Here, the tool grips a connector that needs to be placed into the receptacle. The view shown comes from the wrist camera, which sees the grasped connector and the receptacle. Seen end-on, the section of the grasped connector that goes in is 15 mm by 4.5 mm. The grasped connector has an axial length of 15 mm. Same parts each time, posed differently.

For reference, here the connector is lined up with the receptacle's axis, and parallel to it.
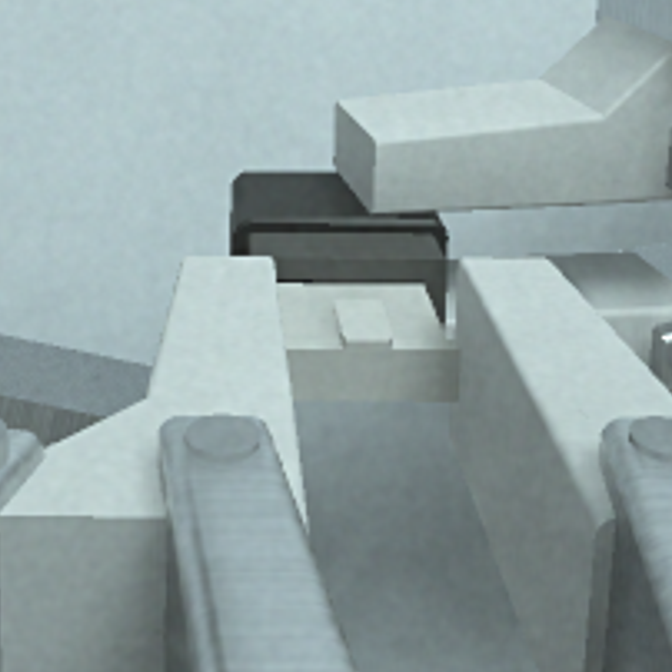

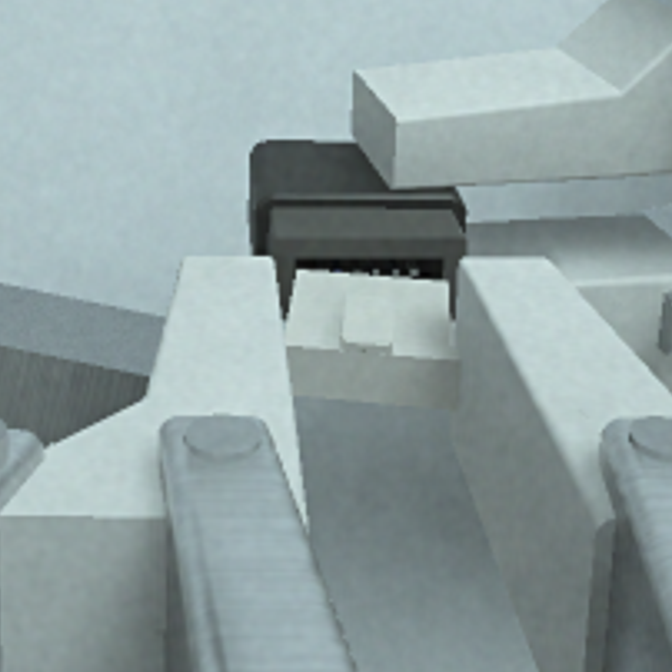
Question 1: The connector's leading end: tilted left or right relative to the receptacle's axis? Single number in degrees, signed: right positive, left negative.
9

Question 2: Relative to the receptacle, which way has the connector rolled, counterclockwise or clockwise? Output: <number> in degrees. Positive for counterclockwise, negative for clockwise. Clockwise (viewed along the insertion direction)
0

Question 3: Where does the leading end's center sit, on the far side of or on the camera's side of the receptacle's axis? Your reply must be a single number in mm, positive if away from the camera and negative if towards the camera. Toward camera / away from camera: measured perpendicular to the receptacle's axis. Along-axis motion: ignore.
0.0

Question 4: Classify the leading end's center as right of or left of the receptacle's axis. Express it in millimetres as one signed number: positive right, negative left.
-0.2

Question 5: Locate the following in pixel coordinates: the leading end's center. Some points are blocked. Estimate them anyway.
(371, 294)

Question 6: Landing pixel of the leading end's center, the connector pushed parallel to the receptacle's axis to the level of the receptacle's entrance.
(367, 280)

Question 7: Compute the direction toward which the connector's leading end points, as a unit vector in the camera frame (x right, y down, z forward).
[0.15, -0.28, 0.95]

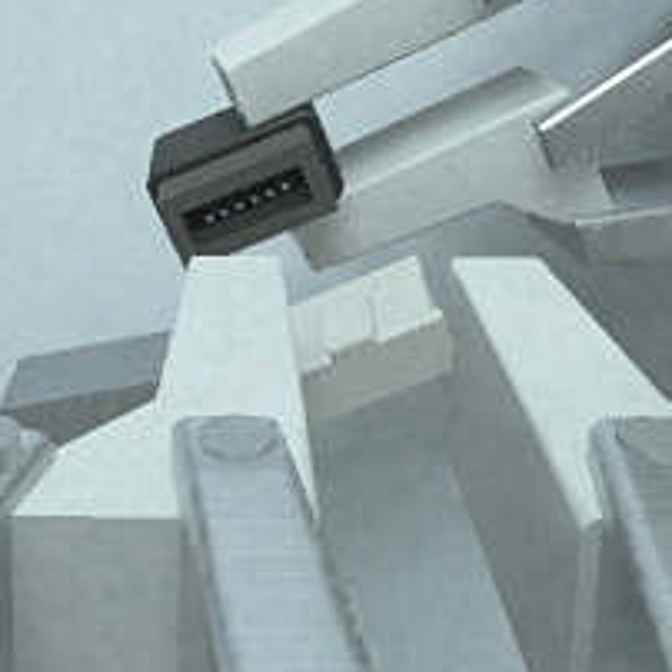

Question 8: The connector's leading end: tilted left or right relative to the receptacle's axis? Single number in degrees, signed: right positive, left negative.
3

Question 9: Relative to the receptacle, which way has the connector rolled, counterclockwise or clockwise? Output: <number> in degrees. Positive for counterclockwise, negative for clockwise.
2

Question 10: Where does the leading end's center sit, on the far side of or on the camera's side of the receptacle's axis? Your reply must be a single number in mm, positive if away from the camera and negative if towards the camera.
3.9

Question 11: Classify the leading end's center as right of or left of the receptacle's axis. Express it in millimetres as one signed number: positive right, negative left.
9.7

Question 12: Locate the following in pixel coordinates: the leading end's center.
(355, 300)

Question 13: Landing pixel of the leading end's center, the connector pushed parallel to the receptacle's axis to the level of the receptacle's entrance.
(333, 222)

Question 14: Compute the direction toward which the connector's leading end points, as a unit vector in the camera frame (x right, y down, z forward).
[0.04, -0.23, 0.97]

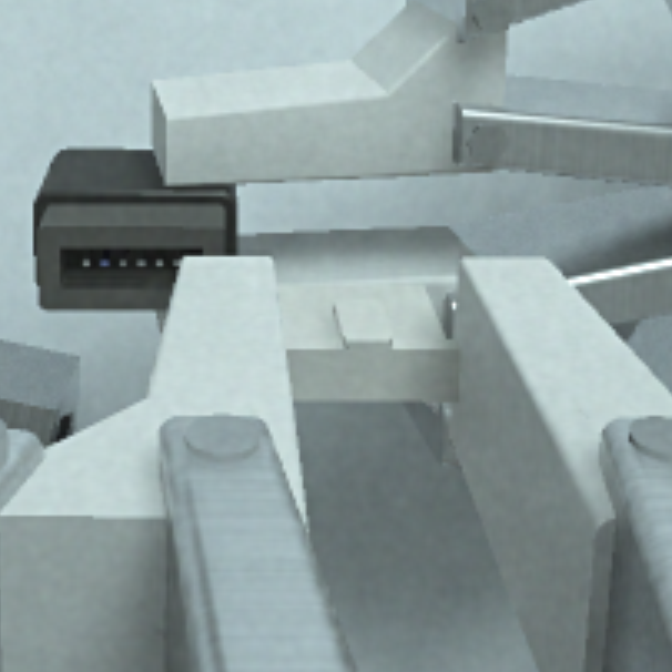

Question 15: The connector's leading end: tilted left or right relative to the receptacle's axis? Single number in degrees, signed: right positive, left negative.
0

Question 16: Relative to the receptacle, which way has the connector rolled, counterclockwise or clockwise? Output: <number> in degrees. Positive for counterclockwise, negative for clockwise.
0

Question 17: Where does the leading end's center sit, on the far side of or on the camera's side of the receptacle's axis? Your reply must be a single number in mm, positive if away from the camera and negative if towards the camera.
1.9

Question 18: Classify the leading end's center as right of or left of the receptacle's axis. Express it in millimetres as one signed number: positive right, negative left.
22.2

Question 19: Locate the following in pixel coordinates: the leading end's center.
(347, 303)

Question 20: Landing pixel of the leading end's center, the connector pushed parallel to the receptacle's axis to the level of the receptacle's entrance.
(339, 274)

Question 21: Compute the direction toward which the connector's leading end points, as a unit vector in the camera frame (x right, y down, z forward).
[-0.02, -0.20, 0.98]

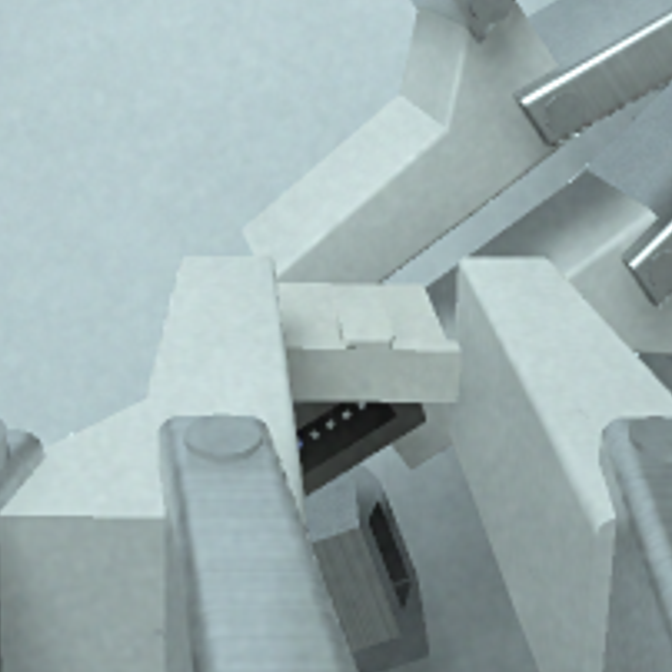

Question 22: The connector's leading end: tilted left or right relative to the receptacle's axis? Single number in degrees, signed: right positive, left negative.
1

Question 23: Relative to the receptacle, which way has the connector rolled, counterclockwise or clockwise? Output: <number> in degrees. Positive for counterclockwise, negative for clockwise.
-36

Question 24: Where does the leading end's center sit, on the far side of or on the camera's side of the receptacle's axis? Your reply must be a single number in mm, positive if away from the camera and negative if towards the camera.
-14.7

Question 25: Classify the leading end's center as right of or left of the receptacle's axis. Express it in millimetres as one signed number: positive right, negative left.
5.5

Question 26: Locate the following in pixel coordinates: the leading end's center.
(347, 303)

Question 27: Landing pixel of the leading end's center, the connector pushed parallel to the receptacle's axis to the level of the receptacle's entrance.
(347, 301)

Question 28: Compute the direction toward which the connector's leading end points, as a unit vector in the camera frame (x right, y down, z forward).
[-0.02, -0.20, 0.98]

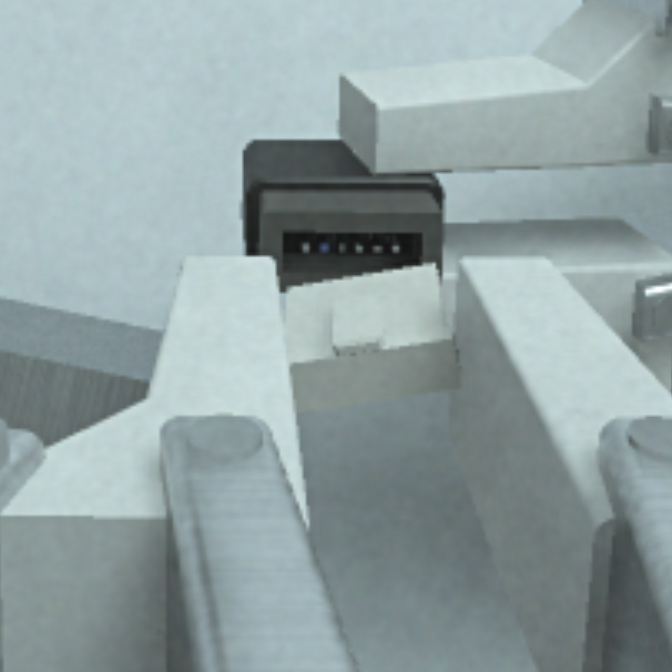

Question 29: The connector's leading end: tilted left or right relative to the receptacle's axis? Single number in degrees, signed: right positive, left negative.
8

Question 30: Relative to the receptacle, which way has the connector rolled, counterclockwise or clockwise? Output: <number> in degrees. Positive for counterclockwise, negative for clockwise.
14

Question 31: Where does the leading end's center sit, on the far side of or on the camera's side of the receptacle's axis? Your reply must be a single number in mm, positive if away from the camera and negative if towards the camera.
0.0

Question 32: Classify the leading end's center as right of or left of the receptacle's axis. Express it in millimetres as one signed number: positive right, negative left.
0.0

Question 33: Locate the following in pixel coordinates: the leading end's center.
(365, 294)

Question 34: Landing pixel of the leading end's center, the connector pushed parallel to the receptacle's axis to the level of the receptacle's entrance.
(352, 253)

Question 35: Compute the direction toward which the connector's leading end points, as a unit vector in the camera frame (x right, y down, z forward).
[0.10, -0.28, 0.95]
